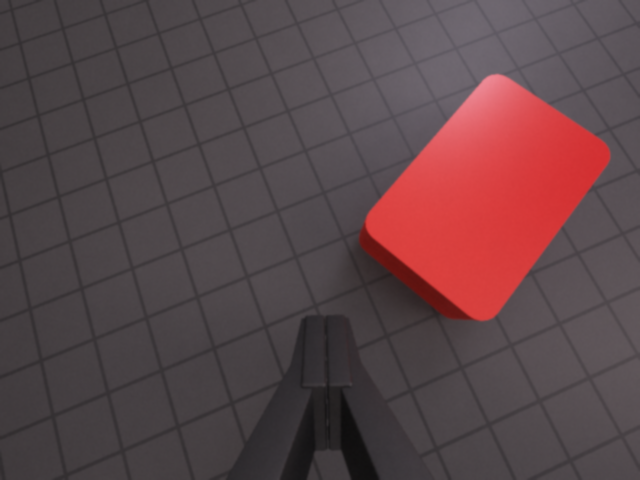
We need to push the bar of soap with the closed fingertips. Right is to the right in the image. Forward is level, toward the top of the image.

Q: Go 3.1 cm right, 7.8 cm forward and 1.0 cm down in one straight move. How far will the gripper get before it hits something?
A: About 3.4 cm
